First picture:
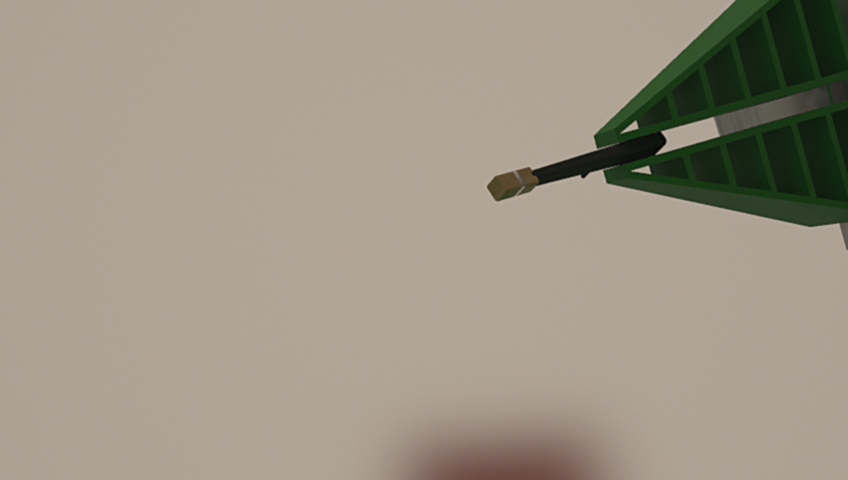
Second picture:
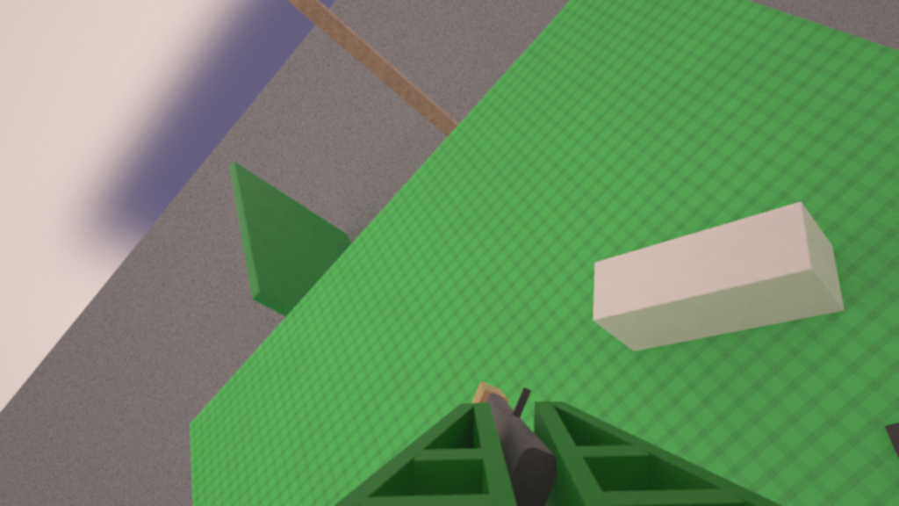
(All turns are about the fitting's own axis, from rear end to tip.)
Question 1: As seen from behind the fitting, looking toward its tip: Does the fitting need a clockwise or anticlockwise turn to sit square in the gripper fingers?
anticlockwise
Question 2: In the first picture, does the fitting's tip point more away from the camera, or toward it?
toward
